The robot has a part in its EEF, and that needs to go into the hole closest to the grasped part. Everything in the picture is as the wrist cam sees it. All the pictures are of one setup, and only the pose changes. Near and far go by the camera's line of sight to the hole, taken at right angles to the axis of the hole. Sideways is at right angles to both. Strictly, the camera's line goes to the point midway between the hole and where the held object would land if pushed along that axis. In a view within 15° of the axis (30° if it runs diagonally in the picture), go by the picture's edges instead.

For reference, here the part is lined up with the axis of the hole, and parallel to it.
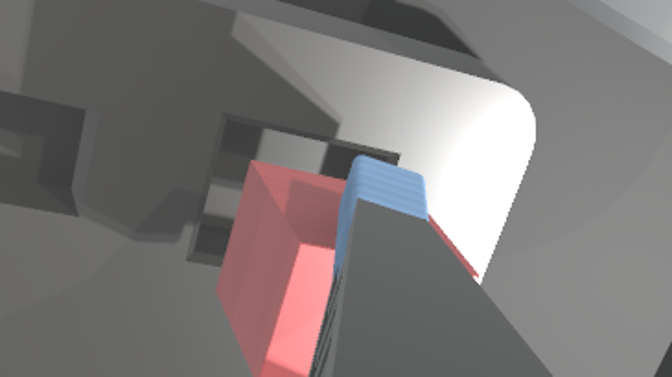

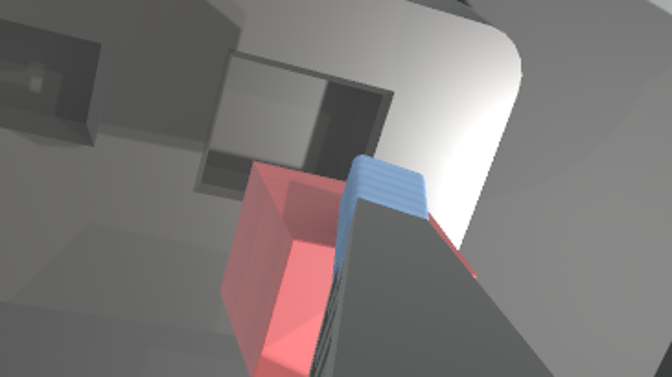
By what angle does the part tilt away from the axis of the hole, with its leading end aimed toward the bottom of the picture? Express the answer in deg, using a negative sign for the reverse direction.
2
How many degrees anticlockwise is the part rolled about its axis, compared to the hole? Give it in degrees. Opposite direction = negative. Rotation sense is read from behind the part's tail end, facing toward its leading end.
1
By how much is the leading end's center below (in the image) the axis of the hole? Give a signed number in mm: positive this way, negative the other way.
3.4
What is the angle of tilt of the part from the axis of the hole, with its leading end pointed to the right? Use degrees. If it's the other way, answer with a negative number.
3
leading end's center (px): (318, 244)
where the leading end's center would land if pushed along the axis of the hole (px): (270, 166)

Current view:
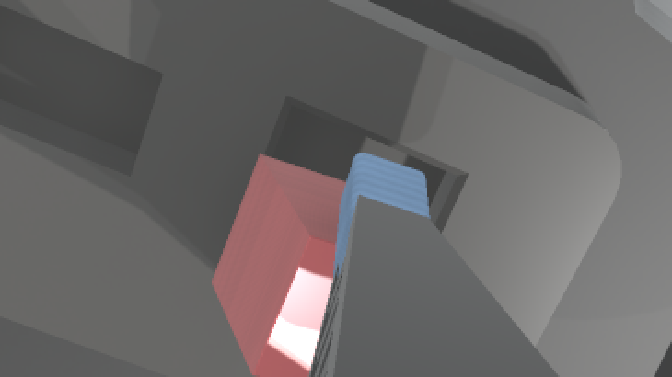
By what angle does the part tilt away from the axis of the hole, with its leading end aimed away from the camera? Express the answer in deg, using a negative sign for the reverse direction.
-5
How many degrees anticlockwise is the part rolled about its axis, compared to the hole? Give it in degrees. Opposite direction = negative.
0
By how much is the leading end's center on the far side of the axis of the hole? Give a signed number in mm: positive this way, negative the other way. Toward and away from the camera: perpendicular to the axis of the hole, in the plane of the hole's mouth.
3.1
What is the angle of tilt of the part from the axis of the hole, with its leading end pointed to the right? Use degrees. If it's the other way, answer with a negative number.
-17
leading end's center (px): (314, 242)
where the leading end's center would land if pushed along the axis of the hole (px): (315, 229)

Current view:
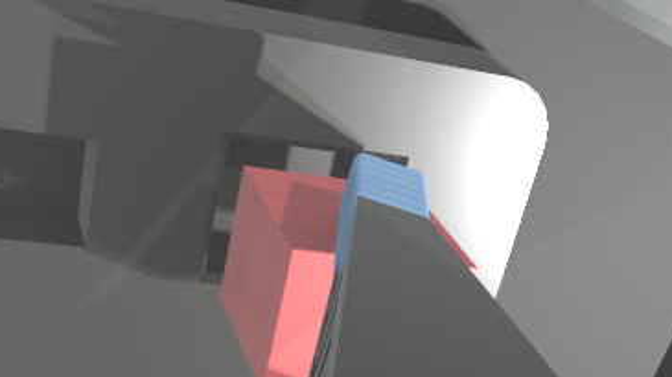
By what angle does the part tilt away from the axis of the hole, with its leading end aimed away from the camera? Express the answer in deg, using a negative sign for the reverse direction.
0
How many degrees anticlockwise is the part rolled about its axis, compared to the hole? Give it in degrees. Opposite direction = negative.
0
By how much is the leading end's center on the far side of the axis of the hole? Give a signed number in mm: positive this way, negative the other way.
0.1
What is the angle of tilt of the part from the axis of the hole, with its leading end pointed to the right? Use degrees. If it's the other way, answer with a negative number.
0
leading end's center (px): (314, 242)
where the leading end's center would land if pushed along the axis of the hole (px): (301, 220)

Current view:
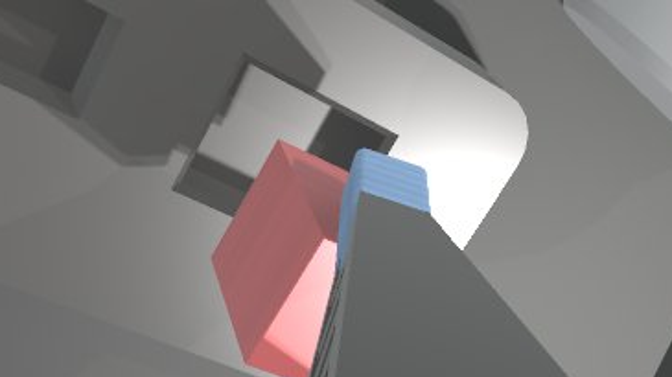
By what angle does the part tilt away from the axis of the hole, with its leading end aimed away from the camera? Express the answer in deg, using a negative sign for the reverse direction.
-2
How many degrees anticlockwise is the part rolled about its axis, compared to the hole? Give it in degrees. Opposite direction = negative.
1
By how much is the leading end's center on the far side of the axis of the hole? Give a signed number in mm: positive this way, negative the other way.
1.8
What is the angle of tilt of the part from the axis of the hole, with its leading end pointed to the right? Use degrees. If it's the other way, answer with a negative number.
3
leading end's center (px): (318, 232)
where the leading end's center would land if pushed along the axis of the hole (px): (286, 175)
